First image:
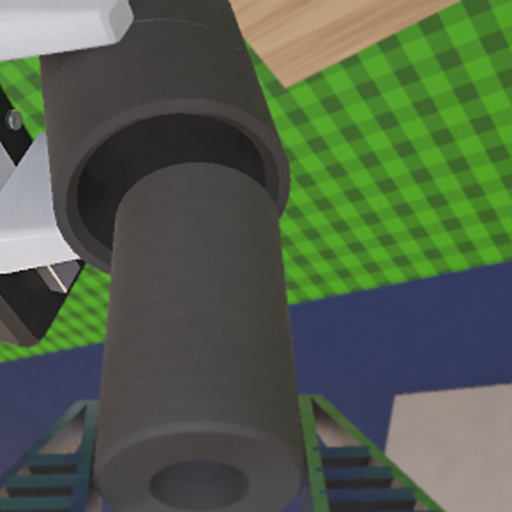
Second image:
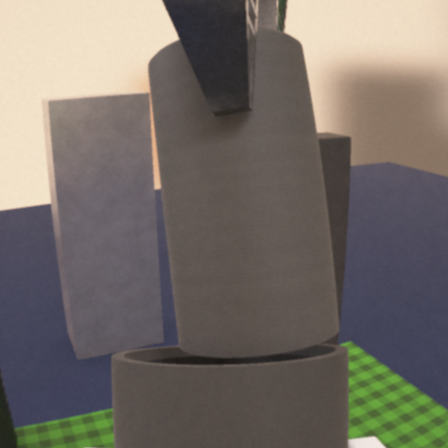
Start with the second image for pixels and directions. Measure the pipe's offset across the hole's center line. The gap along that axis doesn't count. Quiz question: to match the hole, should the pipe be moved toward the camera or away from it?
Toward it

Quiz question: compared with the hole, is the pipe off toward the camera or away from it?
Away from it

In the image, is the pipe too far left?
No

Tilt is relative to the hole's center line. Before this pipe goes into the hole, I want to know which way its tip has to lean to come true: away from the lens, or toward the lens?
Toward the lens

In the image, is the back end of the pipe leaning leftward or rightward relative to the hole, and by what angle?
Leftward, 4°

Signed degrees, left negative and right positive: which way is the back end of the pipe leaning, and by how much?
-4°

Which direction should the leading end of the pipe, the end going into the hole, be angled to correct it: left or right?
left
